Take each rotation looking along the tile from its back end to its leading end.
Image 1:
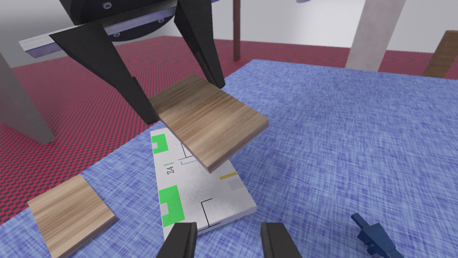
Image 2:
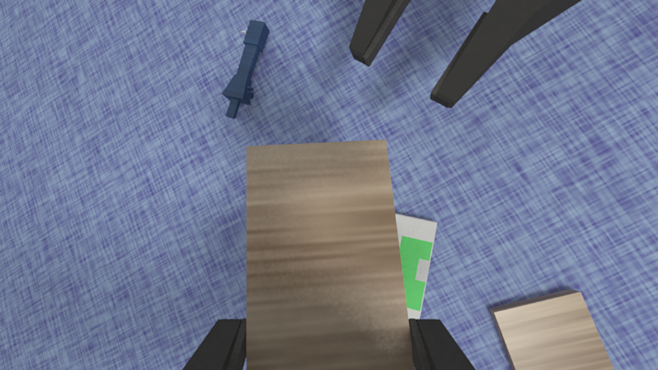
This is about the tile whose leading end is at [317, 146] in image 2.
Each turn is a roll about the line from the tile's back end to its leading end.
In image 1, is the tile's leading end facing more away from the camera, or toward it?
Toward
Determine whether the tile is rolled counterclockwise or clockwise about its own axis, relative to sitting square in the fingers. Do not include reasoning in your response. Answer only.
Clockwise
